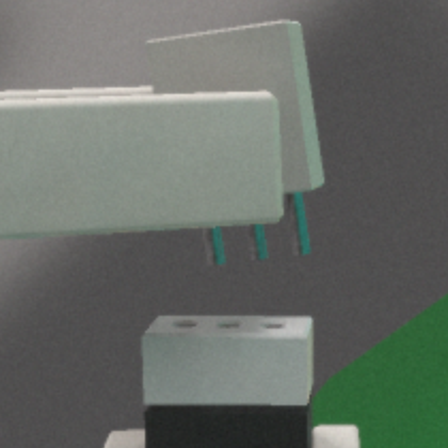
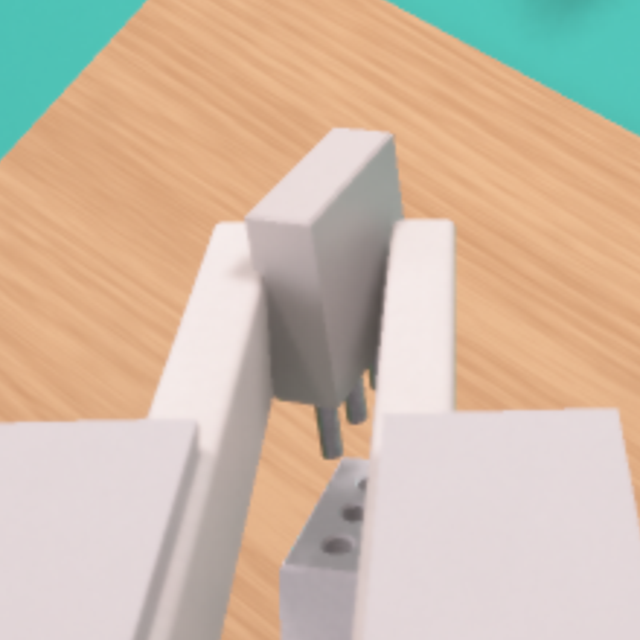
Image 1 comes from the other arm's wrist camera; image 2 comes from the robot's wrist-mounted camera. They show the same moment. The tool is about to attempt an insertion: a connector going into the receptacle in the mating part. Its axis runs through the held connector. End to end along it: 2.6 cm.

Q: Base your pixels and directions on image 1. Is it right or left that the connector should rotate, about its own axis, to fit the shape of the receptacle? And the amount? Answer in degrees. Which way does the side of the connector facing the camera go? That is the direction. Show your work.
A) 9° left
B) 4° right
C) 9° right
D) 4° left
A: Across its tip, its midline runs from (209, 264) to (309, 252)
Matched to the receptacle, that would run from (207, 266) to (311, 251)
So it's rolled about 9° left
Answer: C

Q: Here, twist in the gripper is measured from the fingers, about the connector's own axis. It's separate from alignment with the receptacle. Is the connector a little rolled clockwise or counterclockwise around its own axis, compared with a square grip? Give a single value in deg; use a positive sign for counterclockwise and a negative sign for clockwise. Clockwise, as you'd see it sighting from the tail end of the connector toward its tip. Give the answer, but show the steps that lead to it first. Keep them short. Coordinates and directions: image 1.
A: Across its tip, its midline runs from (209, 264) to (309, 252)
Square in the fingers, that would run from (206, 267) to (311, 250)
So it's rolled about 22° clockwise
Answer: -22

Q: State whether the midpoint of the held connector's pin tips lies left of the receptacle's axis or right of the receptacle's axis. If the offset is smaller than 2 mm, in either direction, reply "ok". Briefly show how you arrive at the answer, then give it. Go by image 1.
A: Tip at (259, 258), receptacle at (229, 324)
Gap along the axis ≈ 7.6 mm
Pushed straight in, it lands at (260, 322)
Its miss has a component of 30.3 px right
Scale that way ≈ 8.8 px/mm
Offset = 30.3 / 8.8 = 3.4 mm
Answer: Right

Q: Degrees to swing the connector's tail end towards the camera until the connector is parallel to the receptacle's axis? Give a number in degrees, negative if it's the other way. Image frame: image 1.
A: +5

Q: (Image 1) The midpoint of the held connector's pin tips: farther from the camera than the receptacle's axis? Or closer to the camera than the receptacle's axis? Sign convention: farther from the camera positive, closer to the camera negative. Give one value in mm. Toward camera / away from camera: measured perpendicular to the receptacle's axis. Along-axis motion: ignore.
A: +0.3

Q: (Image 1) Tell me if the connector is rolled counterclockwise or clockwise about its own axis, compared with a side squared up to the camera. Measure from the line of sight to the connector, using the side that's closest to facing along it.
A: Clockwise

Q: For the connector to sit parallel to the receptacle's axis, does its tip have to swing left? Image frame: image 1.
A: Yes

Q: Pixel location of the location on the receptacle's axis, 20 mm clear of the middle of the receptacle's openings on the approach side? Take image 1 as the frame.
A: (226, 150)

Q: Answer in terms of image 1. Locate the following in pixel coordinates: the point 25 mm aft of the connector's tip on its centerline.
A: (224, 39)

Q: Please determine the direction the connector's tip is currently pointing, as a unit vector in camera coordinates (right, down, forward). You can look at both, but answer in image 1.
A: [0.13, 0.98, 0.13]

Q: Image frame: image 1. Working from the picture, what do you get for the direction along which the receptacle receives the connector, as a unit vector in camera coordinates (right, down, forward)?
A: [-0.02, 0.98, 0.19]

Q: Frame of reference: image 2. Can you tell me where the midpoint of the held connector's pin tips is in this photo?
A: (357, 417)

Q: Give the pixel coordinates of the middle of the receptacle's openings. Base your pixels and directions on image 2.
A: (355, 511)

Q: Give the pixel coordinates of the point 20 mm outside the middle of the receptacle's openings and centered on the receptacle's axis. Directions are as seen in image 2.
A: (353, 311)

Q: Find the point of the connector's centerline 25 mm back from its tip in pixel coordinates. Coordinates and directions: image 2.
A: (323, 180)

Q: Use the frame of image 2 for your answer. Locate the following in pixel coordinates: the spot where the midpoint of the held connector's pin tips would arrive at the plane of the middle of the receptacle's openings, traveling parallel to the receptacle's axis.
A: (358, 490)

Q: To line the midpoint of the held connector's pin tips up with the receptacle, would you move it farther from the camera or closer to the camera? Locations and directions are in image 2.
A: Closer

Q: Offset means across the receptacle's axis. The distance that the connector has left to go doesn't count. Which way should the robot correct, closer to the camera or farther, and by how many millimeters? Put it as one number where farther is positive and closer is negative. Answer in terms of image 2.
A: -3.4 mm
